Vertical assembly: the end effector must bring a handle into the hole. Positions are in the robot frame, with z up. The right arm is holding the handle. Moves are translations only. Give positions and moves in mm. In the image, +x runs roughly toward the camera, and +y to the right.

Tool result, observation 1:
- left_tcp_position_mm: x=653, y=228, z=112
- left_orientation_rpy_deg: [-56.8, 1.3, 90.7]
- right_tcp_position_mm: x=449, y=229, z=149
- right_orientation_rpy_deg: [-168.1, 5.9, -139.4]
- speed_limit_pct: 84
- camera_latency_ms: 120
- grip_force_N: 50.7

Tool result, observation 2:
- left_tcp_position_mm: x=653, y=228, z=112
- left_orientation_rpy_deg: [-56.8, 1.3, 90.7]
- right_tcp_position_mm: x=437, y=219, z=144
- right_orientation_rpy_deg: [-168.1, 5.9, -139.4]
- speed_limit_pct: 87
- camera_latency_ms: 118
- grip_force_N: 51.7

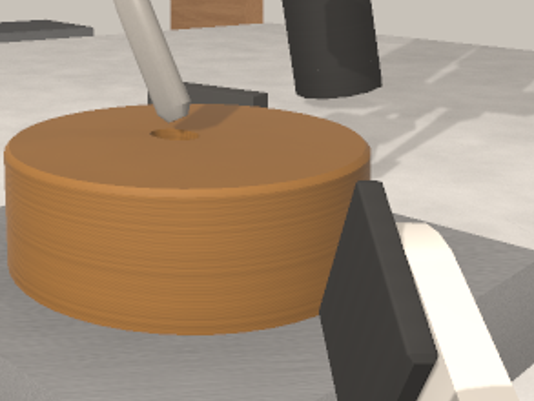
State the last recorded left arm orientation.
[-56.8, 1.3, 90.7]
